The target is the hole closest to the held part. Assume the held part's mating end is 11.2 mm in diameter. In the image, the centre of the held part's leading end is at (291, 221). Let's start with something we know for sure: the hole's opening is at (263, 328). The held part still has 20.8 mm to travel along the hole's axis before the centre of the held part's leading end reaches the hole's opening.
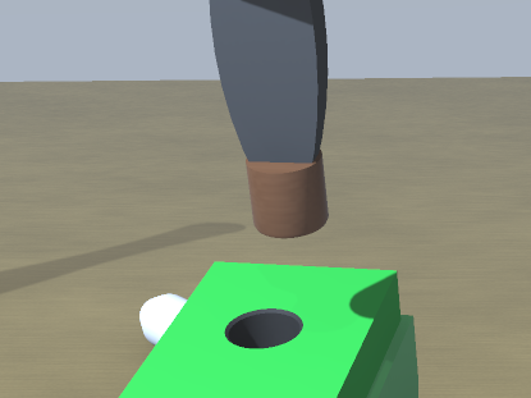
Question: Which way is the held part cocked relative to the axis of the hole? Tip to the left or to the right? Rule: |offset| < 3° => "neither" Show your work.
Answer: Tip at (291, 221)
30 mm back along its center line: (269, 30)
If it were straight, that would be at (269, 30)
The difference has a component of 0.8 px to the left
At about 7.13 px/mm, that's 0.8 / 7.13 = 0.1 mm
Its back end leans asin(0.1 / 30) = 0° that way
=> neither
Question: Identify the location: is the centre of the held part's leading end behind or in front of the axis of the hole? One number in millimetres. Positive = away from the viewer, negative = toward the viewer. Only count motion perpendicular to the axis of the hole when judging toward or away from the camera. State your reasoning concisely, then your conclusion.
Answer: Tip at (291, 221), hole at (263, 328)
Gap along the axis ≈ 20.8 mm
Pushed straight in, it lands at (305, 342)
Its miss has a component of 19.6 px toward the viewer
Scale that way ≈ 3.24 px/mm
Offset = 19.6 / 3.24 = 6.0 mm
=> -6.0
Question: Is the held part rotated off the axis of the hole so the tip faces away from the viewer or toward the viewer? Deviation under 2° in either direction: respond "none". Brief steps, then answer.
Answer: If it were straight, the held part would be seen about 64° from end-on
It's seen about 64° from end-on
Its back end leans 64 - 64 = 0°
=> none
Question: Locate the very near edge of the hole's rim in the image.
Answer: (265, 346)
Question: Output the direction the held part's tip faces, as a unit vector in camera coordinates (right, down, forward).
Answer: [0.10, 0.91, 0.40]
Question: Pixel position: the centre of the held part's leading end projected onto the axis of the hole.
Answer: (249, 209)
